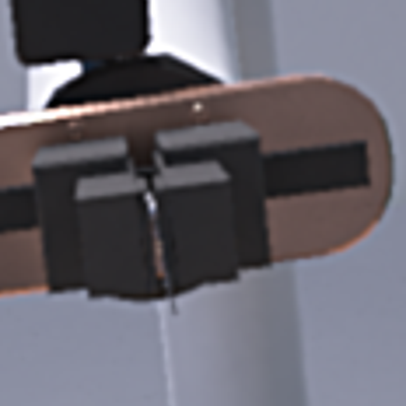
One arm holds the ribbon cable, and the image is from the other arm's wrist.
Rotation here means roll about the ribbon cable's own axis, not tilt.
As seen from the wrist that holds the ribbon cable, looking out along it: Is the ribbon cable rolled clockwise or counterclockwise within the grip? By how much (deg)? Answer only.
Clockwise, 5 degrees
